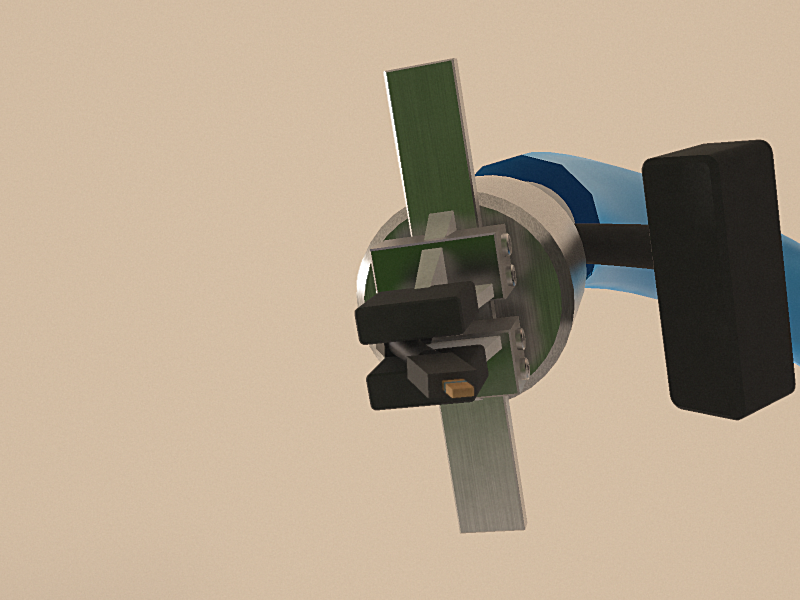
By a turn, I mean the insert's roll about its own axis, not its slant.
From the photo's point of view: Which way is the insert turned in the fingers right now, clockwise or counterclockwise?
Clockwise
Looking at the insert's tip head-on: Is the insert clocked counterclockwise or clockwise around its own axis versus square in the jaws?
Clockwise
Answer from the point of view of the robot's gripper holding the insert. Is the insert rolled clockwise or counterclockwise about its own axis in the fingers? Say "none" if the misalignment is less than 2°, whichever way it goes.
Counterclockwise
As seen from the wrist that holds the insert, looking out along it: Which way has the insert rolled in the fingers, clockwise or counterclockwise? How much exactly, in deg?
7.2° counterclockwise
